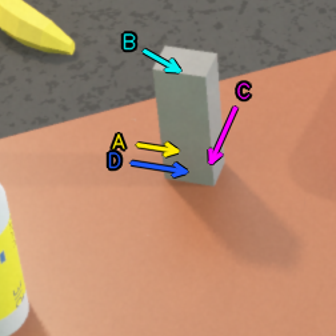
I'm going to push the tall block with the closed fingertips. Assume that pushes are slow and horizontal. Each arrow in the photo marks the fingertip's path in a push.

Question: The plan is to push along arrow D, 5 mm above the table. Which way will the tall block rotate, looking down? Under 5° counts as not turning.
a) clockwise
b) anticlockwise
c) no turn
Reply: b
